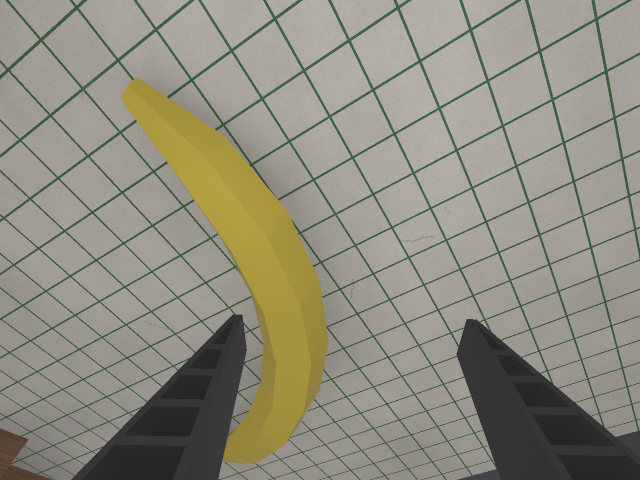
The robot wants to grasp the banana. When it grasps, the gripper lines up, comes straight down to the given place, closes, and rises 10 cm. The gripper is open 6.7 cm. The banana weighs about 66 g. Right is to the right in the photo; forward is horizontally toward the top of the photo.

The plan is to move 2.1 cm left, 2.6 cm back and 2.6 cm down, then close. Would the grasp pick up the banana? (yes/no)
yes
